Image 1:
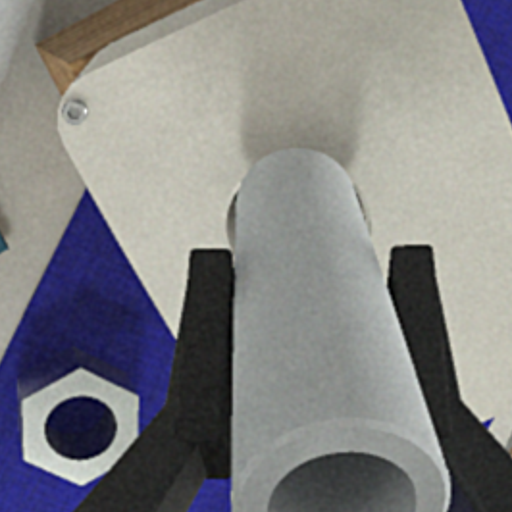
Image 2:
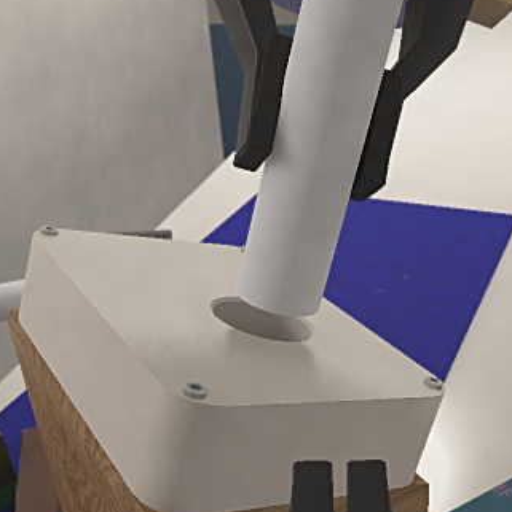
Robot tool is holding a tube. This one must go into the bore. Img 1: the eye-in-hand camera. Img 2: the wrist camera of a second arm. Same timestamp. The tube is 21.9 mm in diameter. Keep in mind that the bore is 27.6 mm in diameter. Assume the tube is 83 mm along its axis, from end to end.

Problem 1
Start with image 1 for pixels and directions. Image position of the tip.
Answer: (296, 204)
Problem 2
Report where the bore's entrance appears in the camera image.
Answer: (296, 228)
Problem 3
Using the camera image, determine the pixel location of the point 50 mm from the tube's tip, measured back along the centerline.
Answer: (317, 344)
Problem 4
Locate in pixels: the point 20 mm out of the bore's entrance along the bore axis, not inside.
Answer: (298, 276)
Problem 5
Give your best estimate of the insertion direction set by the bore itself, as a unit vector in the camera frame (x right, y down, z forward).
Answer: [0.00, -0.26, 0.97]
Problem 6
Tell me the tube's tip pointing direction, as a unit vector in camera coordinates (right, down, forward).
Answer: [-0.04, -0.23, 0.97]
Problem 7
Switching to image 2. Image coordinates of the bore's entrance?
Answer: (263, 318)
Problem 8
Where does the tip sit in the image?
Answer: (277, 298)
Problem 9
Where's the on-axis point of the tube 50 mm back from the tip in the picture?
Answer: (326, 104)
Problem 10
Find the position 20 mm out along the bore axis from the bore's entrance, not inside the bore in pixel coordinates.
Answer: (282, 248)
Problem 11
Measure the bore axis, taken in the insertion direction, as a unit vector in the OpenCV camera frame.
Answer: [-0.27, 0.91, 0.30]
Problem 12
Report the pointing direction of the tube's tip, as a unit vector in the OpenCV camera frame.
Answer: [-0.24, 0.91, 0.33]
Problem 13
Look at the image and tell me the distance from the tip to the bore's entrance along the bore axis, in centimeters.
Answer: 0.91 cm
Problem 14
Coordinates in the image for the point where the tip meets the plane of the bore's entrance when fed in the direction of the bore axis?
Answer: (268, 330)
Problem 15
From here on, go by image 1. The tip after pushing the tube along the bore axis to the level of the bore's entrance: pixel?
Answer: (295, 186)
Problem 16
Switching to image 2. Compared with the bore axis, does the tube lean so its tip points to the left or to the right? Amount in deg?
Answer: Right, 2°
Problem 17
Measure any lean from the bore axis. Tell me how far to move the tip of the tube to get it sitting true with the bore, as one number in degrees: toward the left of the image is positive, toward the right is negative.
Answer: 2°
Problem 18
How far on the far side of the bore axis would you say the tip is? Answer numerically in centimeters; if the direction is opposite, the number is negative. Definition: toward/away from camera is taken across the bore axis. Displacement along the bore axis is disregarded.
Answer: -0.88
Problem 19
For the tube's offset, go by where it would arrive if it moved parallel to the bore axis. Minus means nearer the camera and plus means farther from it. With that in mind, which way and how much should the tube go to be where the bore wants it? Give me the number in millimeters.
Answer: +8.8 mm
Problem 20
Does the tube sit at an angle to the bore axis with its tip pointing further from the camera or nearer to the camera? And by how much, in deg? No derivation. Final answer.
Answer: Further, 2°
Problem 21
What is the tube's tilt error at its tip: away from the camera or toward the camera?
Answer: The tip is off by 2° away from the camera.
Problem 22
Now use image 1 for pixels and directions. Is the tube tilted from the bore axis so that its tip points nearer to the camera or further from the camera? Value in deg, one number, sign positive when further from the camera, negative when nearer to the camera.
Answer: 1
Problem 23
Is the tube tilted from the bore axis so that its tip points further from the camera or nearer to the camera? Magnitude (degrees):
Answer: Further, 1°
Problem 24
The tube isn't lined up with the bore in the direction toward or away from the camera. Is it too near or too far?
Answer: Too near
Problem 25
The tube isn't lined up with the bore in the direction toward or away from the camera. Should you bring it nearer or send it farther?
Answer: Farther
